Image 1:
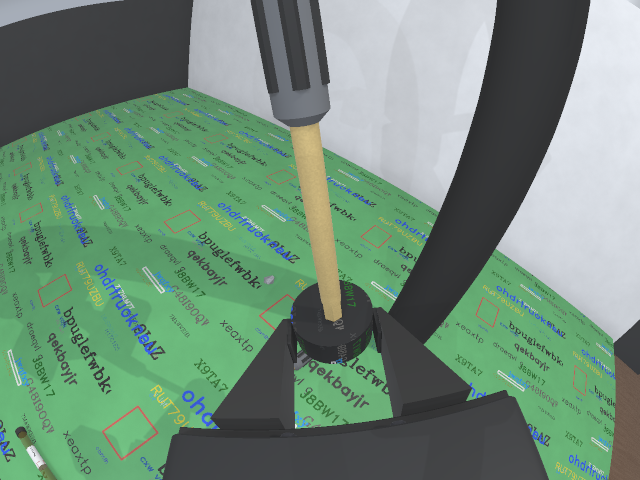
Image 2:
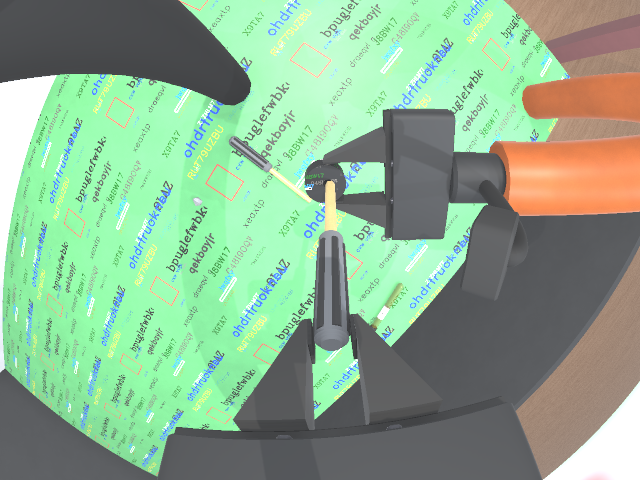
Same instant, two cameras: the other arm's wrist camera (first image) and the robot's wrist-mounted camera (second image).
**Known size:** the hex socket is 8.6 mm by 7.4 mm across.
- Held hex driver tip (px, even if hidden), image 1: (333, 315)
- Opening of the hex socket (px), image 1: (333, 314)
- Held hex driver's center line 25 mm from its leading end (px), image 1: (326, 271)
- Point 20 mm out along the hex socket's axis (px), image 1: (328, 283)
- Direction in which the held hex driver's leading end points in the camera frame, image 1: [0.14, 0.78, 0.61]
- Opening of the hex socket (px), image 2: (327, 183)
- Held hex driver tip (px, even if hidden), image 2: (330, 184)
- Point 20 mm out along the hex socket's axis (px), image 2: (329, 194)
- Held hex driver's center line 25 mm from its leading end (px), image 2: (330, 197)
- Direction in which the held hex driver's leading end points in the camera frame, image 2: [0.04, -0.59, 0.81]
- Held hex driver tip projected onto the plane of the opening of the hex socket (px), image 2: (329, 183)
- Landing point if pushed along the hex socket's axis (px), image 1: (333, 317)
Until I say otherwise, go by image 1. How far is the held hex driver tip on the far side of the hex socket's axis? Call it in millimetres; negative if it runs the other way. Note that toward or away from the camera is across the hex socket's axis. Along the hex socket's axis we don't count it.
-1.9
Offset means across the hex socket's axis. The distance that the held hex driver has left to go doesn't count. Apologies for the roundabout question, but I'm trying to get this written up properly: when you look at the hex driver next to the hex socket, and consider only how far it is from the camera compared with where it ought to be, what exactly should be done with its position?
Move it farther from the camera
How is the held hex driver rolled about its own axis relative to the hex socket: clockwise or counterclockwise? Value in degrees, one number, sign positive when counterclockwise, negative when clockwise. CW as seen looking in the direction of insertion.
0
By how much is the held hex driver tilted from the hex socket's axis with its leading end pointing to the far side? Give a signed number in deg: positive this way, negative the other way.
-4
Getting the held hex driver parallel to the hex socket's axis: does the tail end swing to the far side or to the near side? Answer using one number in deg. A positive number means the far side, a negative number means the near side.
-4
